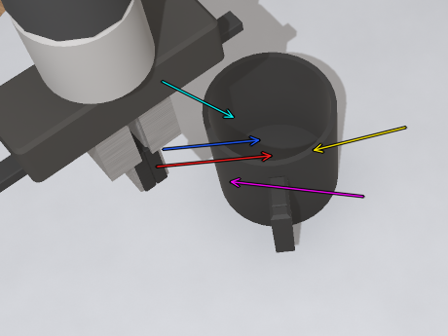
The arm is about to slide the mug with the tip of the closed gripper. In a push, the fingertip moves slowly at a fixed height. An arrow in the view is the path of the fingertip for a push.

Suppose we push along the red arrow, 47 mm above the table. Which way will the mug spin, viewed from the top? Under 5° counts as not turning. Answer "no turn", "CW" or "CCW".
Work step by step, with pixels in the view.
The push goes from (156, 166) to (270, 155).
In the view, it goes mostly right.
The center of mass is at (276, 155). Projected to the push's height, it's at (274, 144).
The push's line passes below the center of mass.
Pushing right, below the center of mass, turns it counterclockwise.
Answer: CCW
